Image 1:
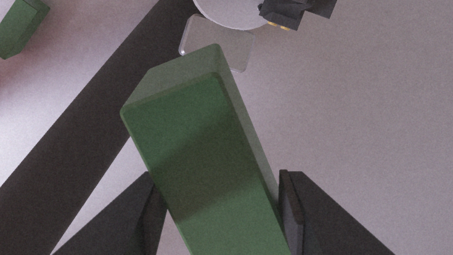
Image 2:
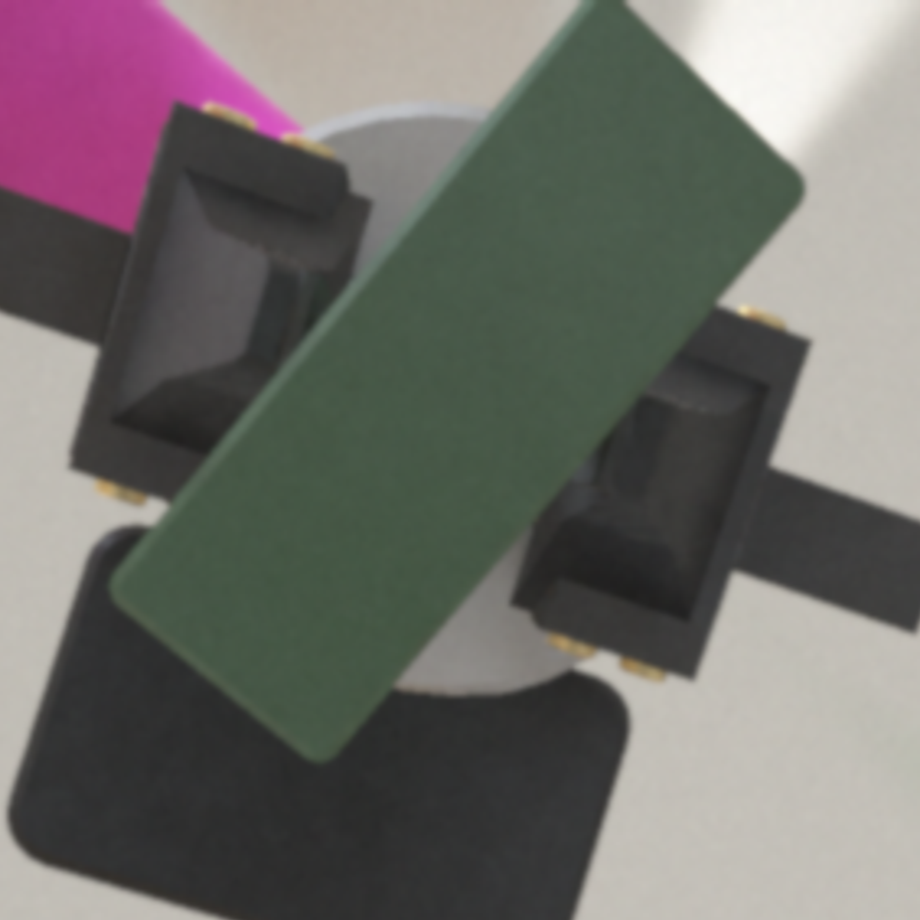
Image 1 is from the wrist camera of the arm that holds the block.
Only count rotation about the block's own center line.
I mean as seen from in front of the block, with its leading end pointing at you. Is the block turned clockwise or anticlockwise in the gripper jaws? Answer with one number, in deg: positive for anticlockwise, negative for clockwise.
-22

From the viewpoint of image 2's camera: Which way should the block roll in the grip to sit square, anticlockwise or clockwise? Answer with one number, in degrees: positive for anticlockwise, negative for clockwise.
22

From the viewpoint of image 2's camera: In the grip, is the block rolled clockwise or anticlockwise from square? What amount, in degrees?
Clockwise, 22 degrees

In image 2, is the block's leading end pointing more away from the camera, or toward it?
Toward
